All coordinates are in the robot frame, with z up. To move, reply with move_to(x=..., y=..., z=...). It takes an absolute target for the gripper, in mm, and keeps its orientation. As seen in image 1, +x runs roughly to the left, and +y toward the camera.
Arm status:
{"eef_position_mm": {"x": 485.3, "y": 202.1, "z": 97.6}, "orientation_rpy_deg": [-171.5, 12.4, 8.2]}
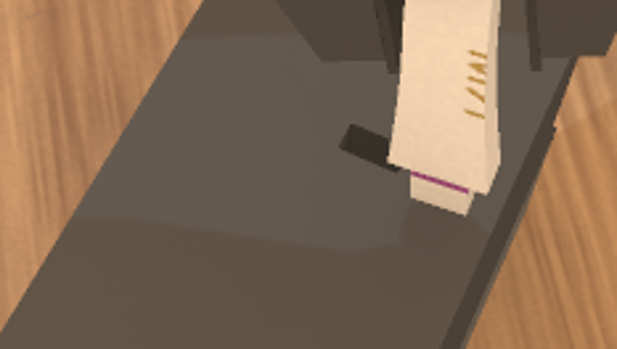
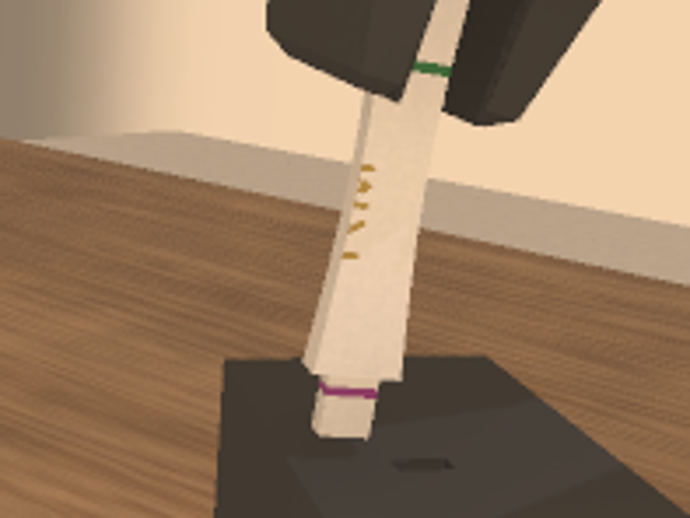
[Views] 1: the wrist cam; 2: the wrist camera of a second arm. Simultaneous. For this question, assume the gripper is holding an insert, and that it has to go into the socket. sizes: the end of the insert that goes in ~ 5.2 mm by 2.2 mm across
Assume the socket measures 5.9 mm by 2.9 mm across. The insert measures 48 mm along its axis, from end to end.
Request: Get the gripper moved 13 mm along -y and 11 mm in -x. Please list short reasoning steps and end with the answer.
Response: Now at {"x": 485.3, "y": 202.1, "z": 97.6}
Move by {"x": -11.0, "y": -13.0, "z": 0.0}
x: 485.3 - 11.0 = 474.3
y: 202.1 - 13.0 = 189.1
z: 97.6 + 0.0 = 97.6
So: move_to(x=474.3, y=189.1, z=97.6)
